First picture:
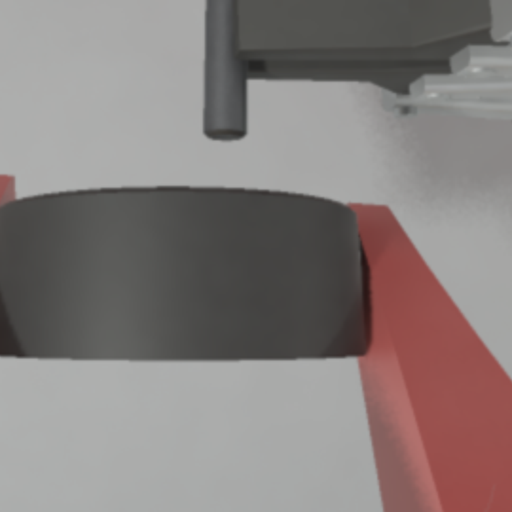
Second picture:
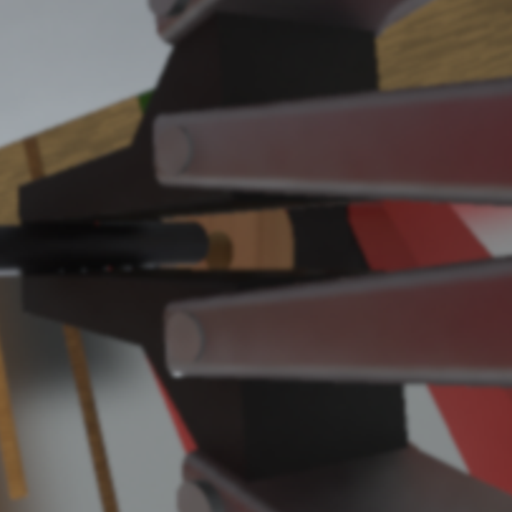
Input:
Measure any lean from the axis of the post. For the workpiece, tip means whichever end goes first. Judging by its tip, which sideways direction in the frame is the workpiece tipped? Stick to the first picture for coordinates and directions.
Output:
Left
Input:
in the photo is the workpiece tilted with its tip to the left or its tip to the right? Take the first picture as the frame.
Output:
left
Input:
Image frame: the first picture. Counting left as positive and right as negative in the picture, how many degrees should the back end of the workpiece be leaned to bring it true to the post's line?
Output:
2°
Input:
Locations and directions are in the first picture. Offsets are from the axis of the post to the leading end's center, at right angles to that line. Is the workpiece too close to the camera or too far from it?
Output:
Too close
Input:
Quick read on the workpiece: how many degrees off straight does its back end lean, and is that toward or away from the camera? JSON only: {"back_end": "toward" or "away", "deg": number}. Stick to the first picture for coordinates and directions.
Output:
{"back_end": "toward", "deg": 3}
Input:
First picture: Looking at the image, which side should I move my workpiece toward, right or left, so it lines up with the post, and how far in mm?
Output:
Right, 7.4 mm
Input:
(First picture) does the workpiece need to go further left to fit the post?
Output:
no
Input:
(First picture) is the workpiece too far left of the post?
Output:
yes
